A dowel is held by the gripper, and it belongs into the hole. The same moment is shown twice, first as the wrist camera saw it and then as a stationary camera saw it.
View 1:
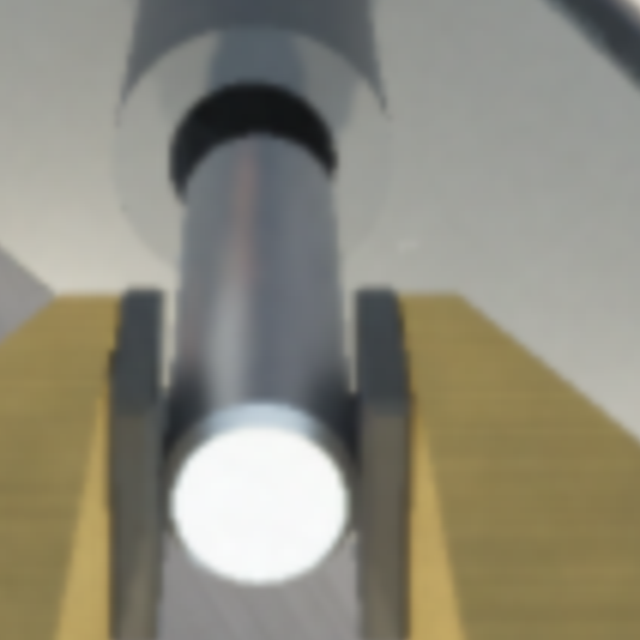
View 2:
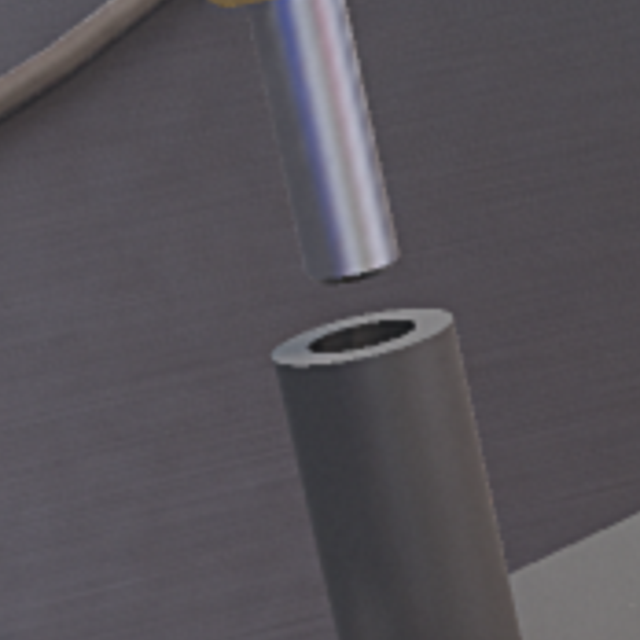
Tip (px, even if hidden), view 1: (259, 203)
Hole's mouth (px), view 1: (252, 162)
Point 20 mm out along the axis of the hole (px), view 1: (251, 268)
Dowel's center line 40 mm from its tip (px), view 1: (259, 474)
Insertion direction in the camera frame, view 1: [0.00, -0.30, 0.95]
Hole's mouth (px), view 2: (361, 336)
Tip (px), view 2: (354, 273)
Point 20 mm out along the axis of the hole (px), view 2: (321, 152)
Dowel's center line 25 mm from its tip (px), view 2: (303, 40)
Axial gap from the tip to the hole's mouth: 6.7 mm
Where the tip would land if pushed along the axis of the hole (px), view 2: (367, 334)
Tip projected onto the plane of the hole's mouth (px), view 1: (259, 169)
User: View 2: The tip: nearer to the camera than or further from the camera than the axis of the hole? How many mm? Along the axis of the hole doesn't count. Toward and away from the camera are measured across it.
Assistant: Further, 0.4 mm
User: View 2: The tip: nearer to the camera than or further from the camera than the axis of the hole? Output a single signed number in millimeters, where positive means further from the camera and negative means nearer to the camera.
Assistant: 0.4
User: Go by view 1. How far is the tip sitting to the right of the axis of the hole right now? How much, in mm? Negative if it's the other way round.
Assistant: 0.5
